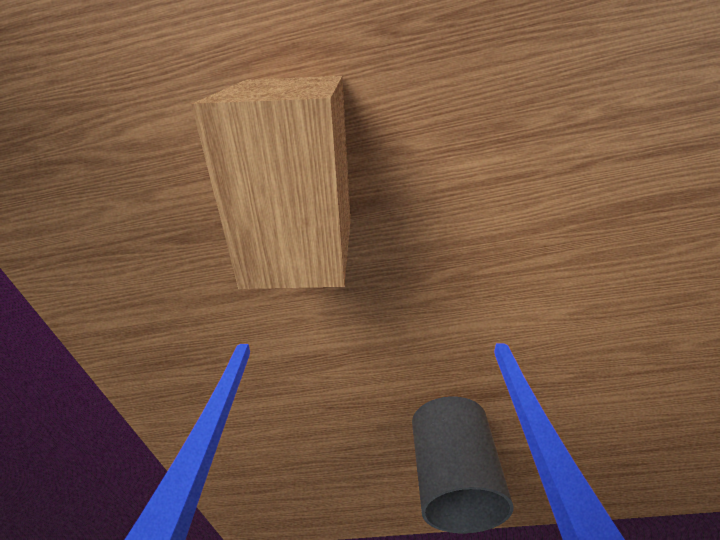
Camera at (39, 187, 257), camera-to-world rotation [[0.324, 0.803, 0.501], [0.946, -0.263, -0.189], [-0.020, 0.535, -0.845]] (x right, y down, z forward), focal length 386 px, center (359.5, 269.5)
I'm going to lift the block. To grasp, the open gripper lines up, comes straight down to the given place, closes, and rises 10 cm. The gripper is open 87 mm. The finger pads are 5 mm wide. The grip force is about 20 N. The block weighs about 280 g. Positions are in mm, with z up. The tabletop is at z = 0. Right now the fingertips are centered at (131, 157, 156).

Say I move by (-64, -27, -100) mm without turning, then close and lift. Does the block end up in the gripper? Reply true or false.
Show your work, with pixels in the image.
Open fingertips: (195, 131) and (367, 128)
Their height above the table: 57 mm
Way in: clear.
The fingers overlap it by 28 mm from their tips.
Width at the pads: 58 mm
Once gripped, the pads press on it head-on.
Weight: about 280 g
Center of mass: (292, 177), 30 mm horizontally from the middle of where it's gripped
The pads can hold that.
Answer: true

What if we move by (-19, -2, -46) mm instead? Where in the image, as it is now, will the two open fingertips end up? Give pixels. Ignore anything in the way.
(252, 243) and (453, 241)

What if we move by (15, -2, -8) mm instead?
(268, 363) and (490, 363)
